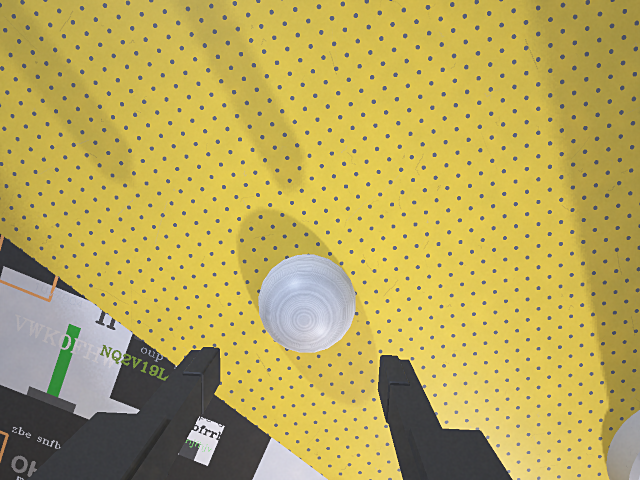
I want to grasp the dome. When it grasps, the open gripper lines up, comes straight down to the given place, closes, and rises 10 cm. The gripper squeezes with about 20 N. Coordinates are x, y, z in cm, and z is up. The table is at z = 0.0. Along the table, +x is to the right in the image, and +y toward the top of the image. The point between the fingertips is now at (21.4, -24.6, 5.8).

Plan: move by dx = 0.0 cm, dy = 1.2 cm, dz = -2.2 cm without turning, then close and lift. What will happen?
The fingers miss it, and close on air.

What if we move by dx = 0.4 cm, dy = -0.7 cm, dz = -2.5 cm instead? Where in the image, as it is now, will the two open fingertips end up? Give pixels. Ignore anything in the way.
(242, 355) and (379, 361)

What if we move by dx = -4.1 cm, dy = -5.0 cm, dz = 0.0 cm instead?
(144, 455) and (294, 462)

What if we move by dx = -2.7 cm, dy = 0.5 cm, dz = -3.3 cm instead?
(191, 327) and (323, 333)

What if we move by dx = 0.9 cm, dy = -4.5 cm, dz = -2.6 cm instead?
(254, 415) and (386, 421)

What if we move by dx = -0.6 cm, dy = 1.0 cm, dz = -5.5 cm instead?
(236, 307) and (356, 312)

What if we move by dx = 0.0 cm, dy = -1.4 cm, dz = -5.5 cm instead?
(247, 342) and (365, 347)

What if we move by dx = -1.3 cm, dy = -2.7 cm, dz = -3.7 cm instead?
(219, 375) and (345, 381)
